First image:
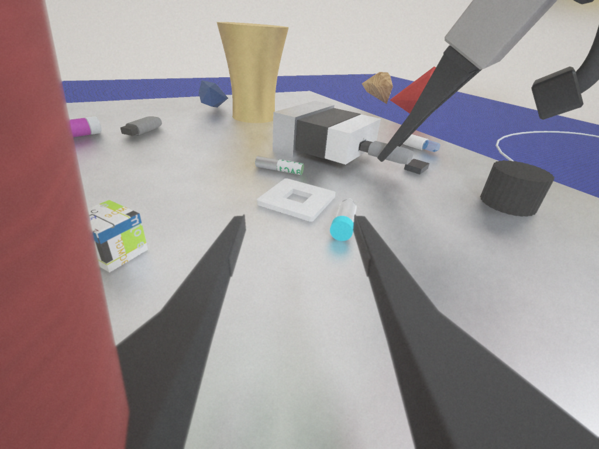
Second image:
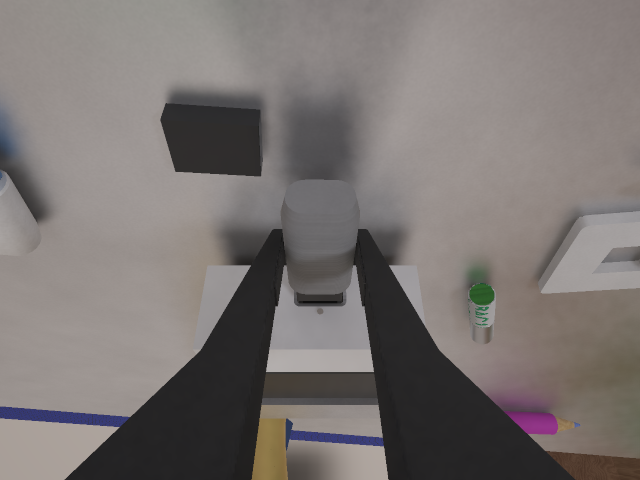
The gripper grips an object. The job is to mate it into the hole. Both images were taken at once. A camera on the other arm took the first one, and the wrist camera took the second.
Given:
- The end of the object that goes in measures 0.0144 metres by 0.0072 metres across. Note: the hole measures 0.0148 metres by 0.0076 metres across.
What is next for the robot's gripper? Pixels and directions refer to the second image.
It's lined up and straight, so slide it straight in.
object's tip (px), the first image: (363, 145)
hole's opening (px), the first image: (362, 145)
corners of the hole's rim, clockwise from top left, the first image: (359, 143), (366, 139), (364, 147), (358, 150)
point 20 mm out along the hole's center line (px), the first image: (381, 150)
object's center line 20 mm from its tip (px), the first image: (382, 150)
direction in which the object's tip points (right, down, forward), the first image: [-0.82, -0.35, 0.45]
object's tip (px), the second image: (319, 291)
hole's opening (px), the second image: (320, 292)
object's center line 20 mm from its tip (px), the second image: (319, 258)
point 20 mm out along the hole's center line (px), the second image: (320, 260)
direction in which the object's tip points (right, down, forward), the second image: [-0.01, 0.56, 0.83]
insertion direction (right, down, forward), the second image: [0.00, 0.56, 0.83]
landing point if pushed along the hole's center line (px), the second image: (319, 292)
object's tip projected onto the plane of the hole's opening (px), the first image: (362, 145)
